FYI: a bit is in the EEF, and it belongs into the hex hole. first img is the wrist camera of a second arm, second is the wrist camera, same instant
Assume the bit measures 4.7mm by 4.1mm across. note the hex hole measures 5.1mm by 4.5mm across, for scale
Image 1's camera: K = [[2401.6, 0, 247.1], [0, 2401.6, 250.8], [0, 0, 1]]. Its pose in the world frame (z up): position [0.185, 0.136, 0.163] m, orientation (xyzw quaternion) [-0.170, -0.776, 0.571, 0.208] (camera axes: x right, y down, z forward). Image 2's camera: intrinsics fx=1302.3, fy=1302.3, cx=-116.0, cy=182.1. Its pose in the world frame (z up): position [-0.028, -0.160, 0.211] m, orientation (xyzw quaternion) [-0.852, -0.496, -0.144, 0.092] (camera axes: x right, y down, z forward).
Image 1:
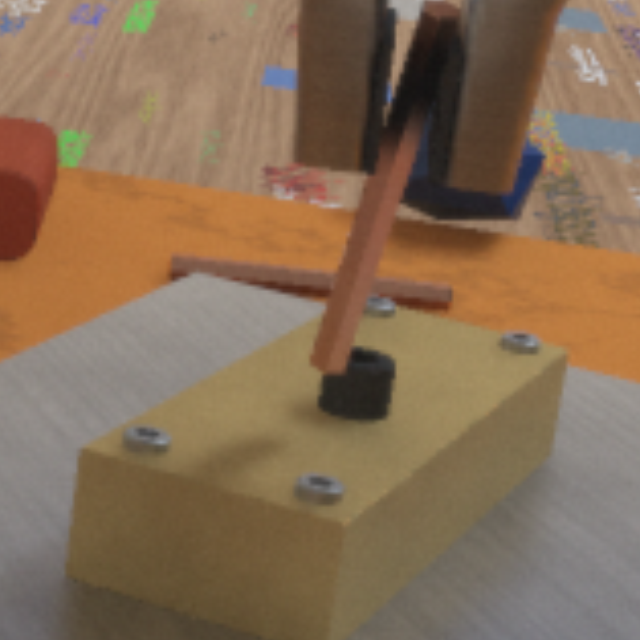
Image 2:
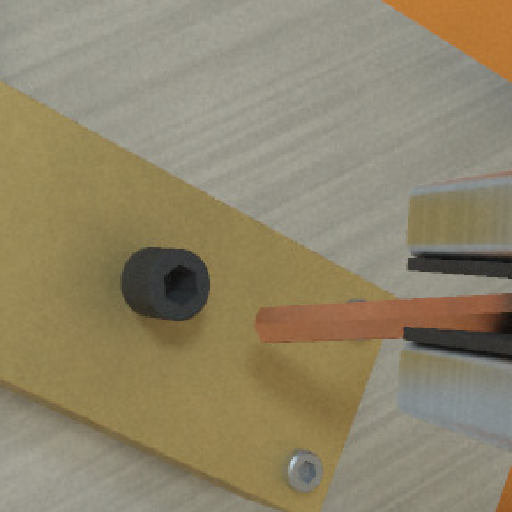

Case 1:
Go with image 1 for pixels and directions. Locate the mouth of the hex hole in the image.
(361, 356)

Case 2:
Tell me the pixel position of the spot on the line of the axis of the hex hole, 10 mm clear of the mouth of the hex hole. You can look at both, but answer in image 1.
(372, 278)

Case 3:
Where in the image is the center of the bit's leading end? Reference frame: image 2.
(264, 325)

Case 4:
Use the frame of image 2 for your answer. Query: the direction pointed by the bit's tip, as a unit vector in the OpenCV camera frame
[-0.61, 0.12, 0.79]

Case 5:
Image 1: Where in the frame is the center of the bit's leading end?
(326, 364)

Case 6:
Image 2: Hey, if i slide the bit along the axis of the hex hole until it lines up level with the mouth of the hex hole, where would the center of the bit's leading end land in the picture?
(255, 323)

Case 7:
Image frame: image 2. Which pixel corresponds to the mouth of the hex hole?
(180, 285)

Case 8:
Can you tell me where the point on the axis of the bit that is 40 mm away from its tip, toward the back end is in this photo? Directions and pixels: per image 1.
(421, 73)

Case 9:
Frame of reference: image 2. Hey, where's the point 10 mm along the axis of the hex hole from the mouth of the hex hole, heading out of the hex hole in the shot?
(229, 290)

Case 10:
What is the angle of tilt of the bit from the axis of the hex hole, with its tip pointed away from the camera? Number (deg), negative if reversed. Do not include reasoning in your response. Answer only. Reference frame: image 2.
-16.9

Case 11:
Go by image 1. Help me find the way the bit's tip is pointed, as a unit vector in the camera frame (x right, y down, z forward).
[-0.24, 0.81, 0.54]

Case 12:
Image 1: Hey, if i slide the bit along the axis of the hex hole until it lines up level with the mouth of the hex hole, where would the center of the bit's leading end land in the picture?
(324, 379)

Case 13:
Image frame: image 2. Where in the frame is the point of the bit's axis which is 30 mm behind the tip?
(507, 314)

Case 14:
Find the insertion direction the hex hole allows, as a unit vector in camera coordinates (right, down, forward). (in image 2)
[-0.34, 0.01, 0.94]

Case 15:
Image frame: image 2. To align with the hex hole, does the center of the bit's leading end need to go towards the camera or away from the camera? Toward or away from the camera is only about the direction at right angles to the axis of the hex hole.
Towards

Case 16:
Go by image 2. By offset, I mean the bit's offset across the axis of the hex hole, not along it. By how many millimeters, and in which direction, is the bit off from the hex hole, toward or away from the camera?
11.1 mm away from the camera

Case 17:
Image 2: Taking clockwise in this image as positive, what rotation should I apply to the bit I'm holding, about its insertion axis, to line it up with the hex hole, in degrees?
+20.3°

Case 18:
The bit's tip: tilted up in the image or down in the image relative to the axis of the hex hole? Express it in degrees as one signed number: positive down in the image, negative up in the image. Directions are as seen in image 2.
8.8

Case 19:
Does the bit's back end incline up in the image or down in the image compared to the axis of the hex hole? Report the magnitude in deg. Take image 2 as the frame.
Up, 8.8 deg

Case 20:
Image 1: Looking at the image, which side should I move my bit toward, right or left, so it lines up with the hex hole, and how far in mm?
Right, 3.9 mm

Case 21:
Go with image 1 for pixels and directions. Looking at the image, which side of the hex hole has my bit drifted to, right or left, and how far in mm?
Left, 3.9 mm
